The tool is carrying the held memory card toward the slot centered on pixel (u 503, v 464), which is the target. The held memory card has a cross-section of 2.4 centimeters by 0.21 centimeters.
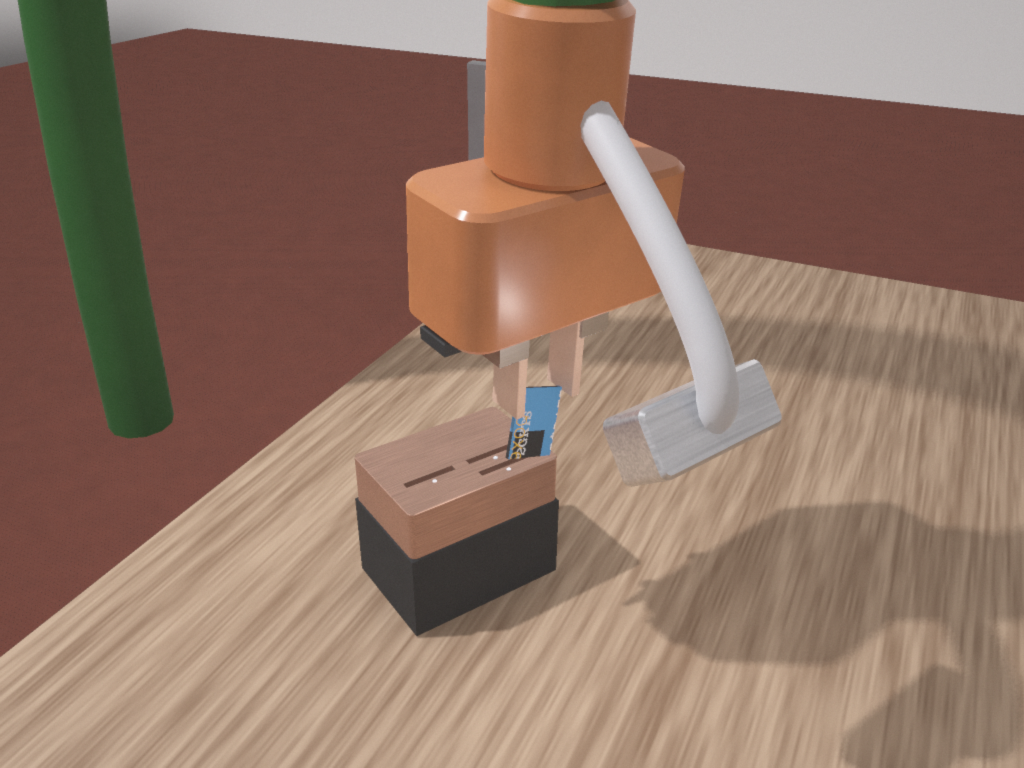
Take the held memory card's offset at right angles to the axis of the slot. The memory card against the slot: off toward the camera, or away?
toward the camera
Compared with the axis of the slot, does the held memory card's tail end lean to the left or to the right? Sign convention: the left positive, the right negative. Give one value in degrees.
-9
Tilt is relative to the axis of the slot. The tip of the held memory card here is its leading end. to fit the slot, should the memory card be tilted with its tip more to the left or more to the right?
right
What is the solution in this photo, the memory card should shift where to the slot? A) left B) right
A
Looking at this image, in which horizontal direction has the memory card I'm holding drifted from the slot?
To the right.
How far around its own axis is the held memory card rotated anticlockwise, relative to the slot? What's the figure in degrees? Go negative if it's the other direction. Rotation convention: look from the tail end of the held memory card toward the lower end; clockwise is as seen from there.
3
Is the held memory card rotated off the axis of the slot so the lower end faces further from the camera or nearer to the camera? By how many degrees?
nearer, 17°
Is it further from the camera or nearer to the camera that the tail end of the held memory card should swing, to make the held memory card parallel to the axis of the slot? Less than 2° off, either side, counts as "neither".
nearer
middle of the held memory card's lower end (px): [527, 456]
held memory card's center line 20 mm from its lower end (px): [535, 413]
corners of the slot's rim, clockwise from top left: [478, 471], [523, 454], [527, 457], [482, 475]
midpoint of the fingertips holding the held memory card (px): [536, 398]
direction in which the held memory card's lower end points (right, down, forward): [-0.16, 0.96, 0.23]
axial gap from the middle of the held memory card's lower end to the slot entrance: 15.9 mm
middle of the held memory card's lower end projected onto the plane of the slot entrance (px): [527, 485]
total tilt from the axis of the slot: 19°
